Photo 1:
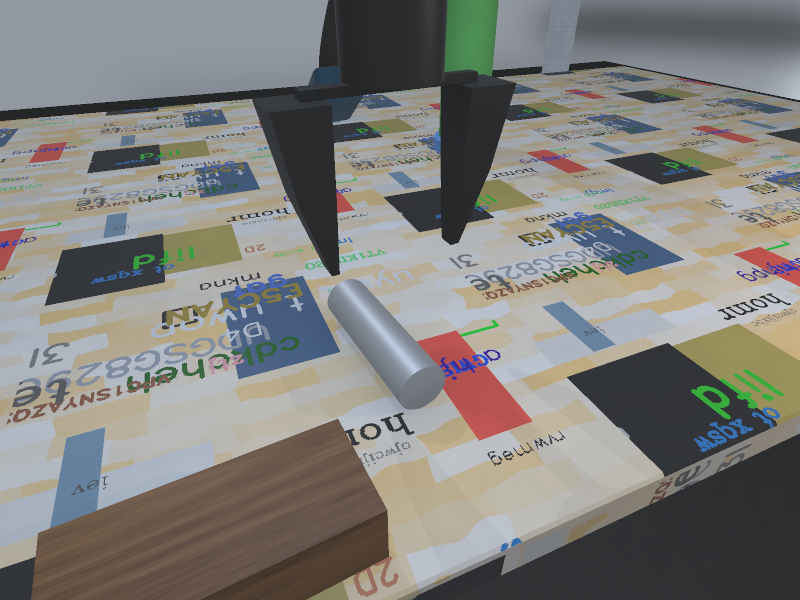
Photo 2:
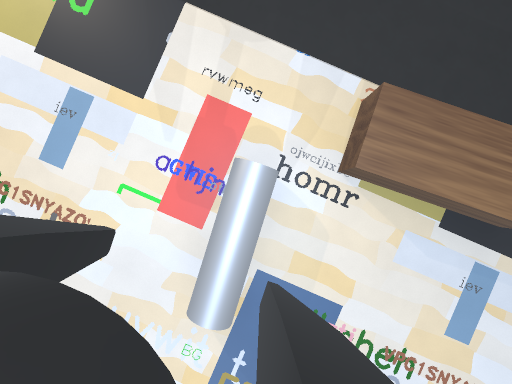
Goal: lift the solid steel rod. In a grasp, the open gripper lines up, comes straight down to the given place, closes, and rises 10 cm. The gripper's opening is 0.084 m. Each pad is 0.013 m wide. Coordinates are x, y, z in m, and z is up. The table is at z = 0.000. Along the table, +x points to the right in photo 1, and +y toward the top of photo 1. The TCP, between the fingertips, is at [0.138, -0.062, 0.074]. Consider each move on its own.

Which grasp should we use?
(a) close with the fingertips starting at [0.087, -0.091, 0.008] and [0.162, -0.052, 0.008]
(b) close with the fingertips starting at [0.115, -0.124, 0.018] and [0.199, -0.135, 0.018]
(a)

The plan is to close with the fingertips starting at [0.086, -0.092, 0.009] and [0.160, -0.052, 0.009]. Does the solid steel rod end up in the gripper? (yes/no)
yes

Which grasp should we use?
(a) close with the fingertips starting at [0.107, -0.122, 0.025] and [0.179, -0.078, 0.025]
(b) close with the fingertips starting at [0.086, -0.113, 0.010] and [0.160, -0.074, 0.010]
(b)

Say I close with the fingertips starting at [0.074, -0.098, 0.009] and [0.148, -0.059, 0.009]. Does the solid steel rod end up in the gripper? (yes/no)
yes

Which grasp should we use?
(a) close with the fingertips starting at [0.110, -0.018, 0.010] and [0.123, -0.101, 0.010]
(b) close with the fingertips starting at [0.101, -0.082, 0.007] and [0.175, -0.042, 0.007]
(b)

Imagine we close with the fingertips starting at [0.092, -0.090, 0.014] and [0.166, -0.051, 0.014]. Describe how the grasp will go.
It's held firmly, and lifts cleanly.

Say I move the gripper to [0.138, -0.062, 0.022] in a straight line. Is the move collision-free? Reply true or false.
true
